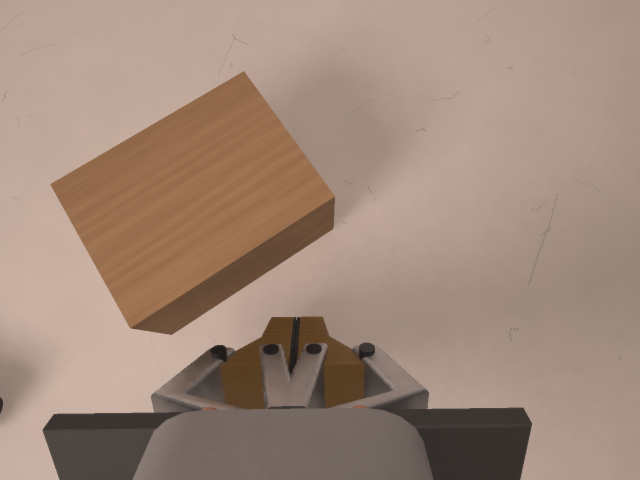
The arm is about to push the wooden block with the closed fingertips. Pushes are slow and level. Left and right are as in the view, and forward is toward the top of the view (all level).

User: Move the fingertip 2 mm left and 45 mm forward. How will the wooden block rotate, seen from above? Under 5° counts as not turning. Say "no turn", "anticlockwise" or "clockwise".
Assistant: anticlockwise

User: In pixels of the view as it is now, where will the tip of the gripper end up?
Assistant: (294, 213)

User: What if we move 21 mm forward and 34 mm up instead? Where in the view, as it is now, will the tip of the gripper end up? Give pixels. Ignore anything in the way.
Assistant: (291, 257)

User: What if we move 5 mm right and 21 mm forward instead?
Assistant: (311, 277)

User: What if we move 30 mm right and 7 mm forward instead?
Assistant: (385, 319)

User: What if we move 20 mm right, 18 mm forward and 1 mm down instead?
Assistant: (356, 286)
